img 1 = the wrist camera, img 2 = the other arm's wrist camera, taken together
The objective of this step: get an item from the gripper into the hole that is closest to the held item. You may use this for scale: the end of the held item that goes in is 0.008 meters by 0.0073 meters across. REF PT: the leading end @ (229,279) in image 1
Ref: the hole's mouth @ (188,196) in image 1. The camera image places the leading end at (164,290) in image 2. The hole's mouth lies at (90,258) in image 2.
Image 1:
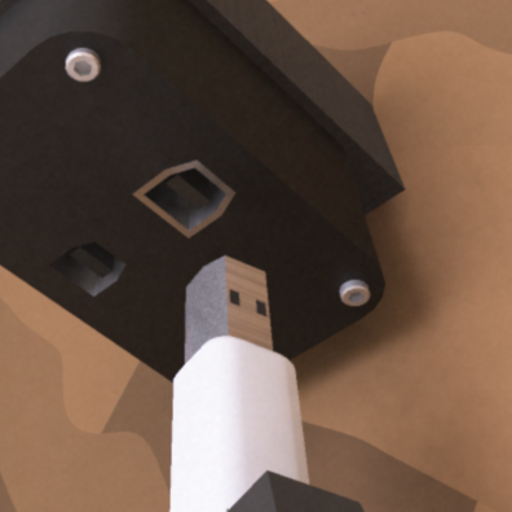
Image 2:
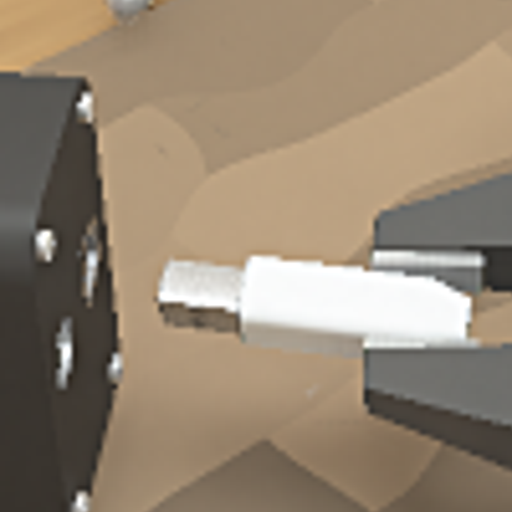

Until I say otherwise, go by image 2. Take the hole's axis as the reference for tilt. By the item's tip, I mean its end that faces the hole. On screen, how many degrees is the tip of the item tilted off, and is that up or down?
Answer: 2.7°, up
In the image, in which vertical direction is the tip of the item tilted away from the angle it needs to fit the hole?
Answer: Up
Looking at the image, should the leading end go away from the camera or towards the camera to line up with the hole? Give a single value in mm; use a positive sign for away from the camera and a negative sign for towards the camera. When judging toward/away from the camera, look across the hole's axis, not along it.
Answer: -5
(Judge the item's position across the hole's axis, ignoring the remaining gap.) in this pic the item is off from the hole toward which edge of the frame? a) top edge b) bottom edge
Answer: b
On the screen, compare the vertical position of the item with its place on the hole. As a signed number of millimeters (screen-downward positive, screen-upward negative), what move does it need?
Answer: -4 mm
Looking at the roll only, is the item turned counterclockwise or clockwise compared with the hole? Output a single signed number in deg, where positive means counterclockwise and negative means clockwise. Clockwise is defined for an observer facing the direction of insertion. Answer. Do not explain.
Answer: 17.4
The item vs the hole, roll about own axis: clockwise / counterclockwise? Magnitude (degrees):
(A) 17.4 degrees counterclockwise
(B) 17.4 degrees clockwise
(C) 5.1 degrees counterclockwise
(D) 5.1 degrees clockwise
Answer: A
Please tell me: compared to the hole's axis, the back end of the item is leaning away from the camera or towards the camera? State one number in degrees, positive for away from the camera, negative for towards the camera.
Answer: -1.2
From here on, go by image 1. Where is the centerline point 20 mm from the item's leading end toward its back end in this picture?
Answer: (237,448)
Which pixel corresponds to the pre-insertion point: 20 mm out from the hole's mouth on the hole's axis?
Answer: (190,326)
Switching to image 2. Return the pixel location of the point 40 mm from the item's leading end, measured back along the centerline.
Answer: (436,324)
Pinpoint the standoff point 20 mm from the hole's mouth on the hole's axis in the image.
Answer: (228,268)
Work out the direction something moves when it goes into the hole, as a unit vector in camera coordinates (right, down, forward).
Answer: [-0.99, -0.08, 0.08]
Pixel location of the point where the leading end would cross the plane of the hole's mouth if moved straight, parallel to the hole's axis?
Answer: (95,285)
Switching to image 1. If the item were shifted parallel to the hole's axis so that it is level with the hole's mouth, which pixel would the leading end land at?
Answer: (224,219)
